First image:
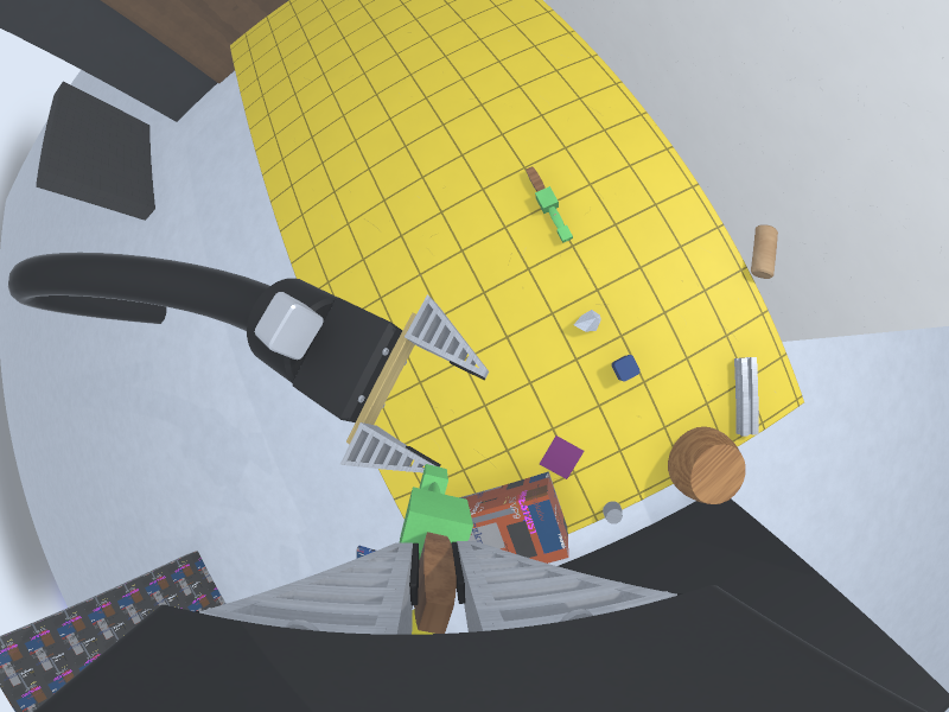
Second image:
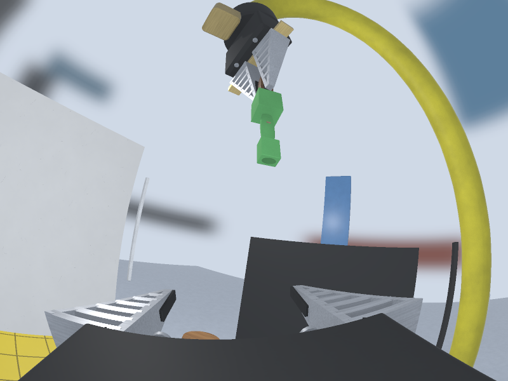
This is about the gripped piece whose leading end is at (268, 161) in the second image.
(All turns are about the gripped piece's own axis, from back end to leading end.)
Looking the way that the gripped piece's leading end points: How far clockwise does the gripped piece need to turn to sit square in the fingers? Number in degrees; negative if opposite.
-16
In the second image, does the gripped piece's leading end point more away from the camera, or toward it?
toward
